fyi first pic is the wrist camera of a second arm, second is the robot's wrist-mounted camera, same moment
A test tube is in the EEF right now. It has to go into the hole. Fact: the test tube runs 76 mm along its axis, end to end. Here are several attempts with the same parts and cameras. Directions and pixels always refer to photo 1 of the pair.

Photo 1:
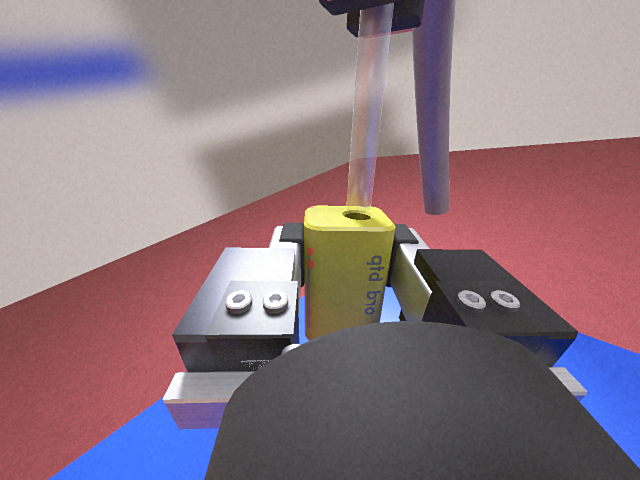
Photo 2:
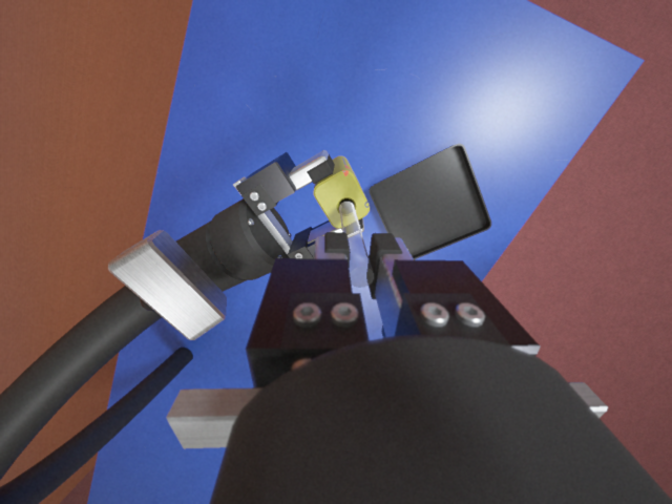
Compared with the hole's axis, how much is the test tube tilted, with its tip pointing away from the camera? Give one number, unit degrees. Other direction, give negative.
0

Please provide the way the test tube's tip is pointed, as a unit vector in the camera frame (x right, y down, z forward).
[-0.03, 0.92, 0.40]

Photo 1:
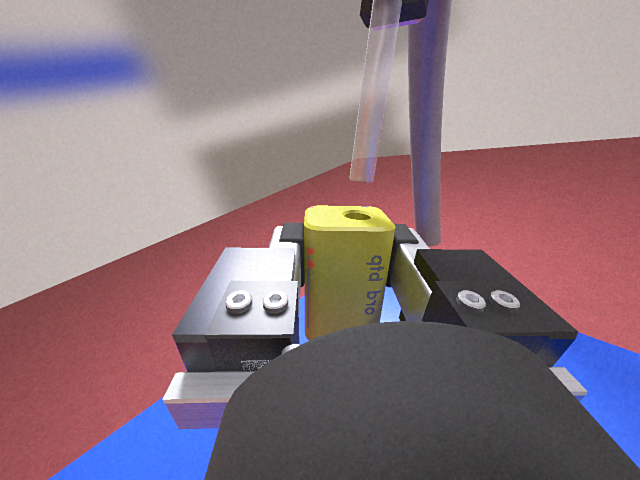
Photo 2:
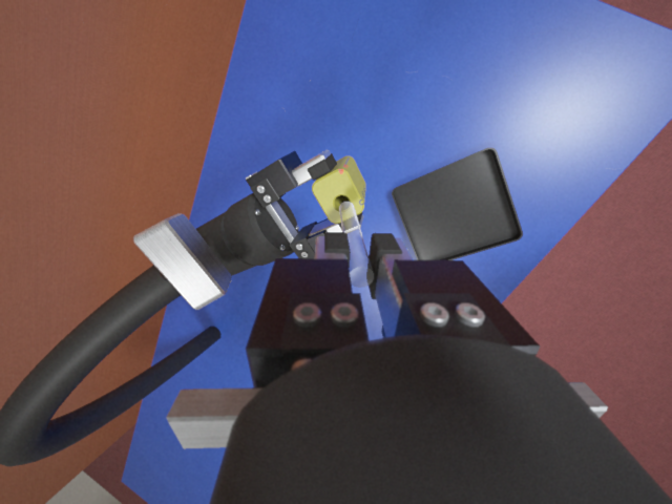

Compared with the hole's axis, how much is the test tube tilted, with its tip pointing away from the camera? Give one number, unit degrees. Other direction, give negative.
-9

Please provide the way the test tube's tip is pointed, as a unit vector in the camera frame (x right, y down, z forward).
[-0.11, 0.96, 0.26]

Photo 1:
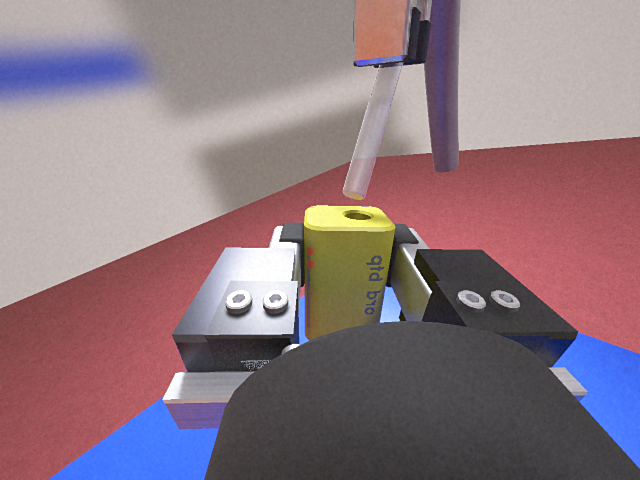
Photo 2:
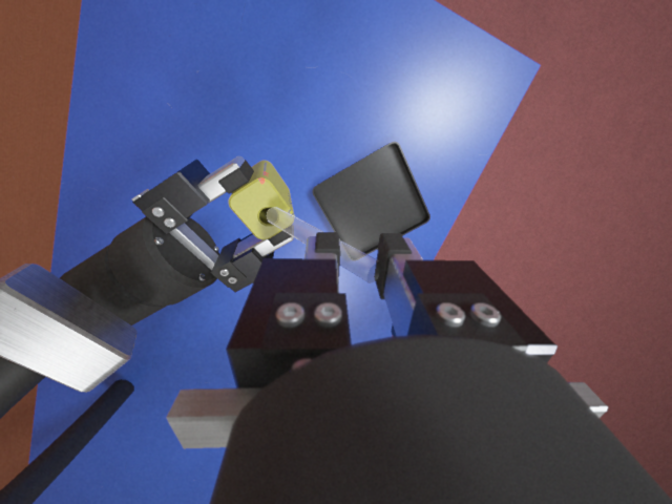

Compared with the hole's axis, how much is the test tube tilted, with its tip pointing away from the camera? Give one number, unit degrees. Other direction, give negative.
-30

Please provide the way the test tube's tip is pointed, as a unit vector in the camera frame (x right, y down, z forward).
[-0.28, 0.96, -0.08]

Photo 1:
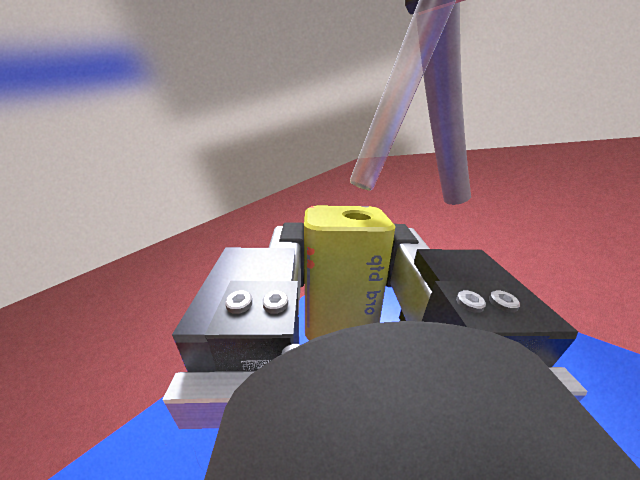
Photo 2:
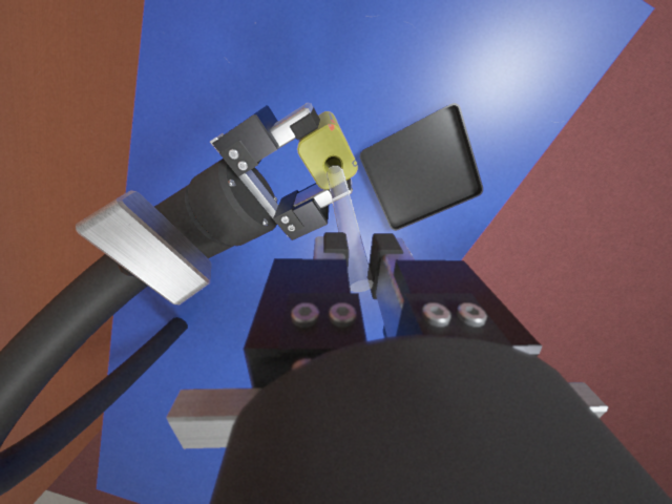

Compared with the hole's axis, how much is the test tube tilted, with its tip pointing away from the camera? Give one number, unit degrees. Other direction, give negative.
0

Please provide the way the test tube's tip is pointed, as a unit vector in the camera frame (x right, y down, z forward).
[-0.31, 0.85, 0.43]
